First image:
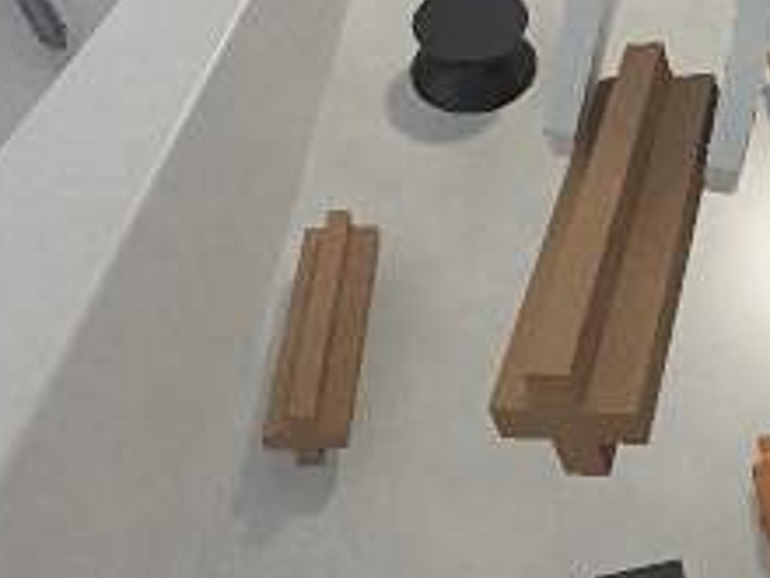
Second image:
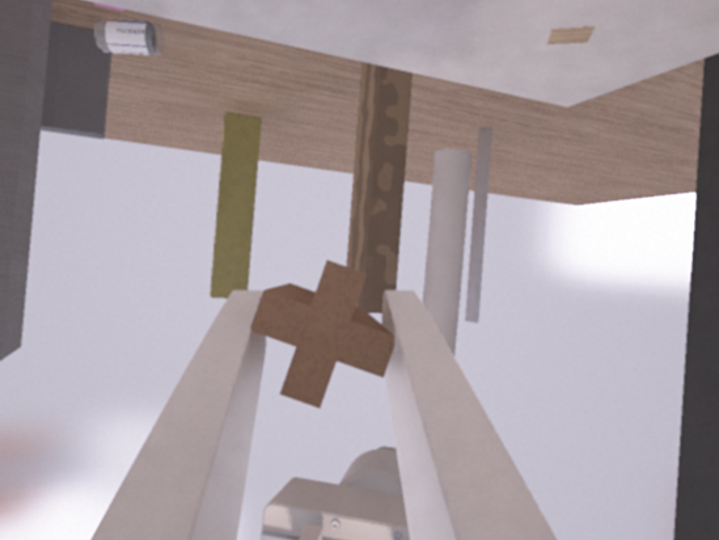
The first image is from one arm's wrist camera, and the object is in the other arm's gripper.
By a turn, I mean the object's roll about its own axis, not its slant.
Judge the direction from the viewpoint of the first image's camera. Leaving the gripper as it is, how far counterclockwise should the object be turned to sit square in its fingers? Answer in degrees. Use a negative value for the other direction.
-19
